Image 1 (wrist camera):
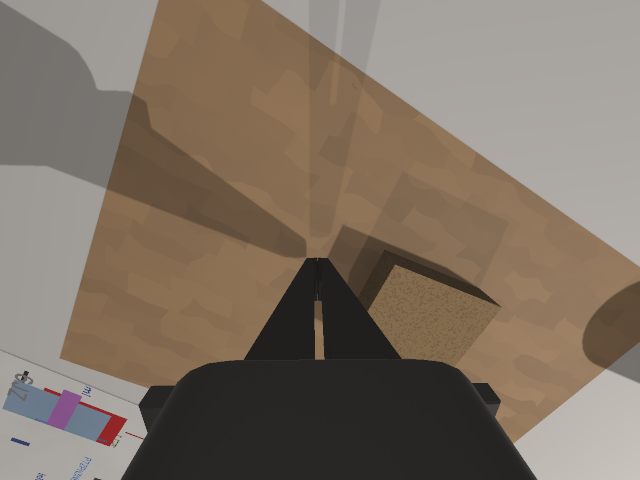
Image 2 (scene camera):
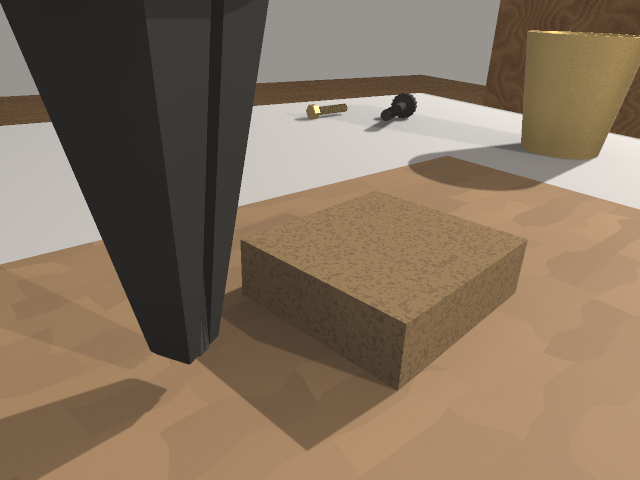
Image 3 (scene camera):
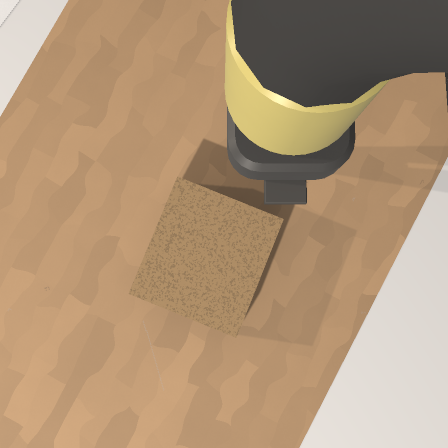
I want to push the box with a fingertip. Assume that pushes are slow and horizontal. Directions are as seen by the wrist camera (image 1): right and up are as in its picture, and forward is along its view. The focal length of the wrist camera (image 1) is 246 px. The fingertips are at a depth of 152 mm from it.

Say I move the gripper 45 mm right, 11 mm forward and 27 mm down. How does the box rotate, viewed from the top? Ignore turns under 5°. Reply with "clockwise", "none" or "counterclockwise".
none

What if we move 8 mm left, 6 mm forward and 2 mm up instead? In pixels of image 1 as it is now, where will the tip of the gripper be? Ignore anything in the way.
[304, 262]

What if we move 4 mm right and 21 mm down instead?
[323, 301]
